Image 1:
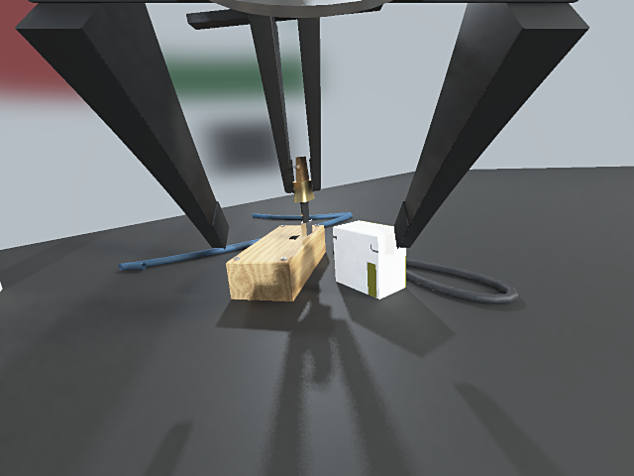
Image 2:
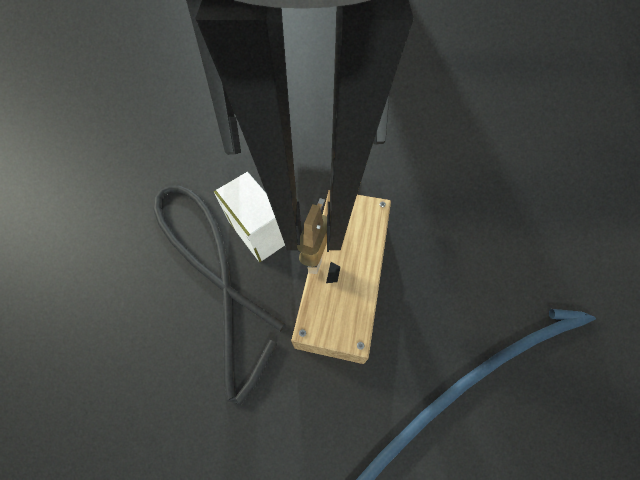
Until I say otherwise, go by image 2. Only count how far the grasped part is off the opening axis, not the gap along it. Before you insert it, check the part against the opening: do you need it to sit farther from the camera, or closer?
Closer
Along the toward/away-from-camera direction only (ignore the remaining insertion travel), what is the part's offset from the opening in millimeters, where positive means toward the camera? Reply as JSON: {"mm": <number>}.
{"mm": -4}
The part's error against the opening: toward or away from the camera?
Away
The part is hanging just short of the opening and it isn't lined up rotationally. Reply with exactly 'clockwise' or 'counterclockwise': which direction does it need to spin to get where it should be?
counterclockwise
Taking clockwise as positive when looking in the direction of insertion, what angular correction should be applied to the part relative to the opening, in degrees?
-7°
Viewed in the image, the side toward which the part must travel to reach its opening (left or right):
Right
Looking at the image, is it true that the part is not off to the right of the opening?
Yes
